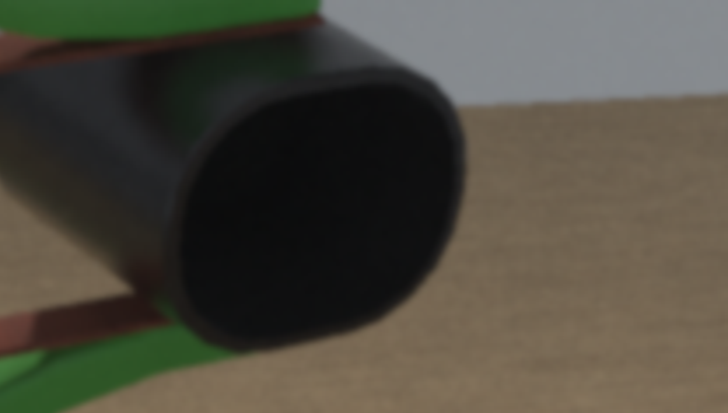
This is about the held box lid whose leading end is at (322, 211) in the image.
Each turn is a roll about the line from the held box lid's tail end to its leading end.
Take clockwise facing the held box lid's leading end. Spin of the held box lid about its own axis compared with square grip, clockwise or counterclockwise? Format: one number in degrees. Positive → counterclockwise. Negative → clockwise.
-6
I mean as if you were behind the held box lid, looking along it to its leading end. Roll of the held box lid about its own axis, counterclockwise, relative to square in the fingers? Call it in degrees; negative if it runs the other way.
6
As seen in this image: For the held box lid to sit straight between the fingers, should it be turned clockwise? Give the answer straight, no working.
No
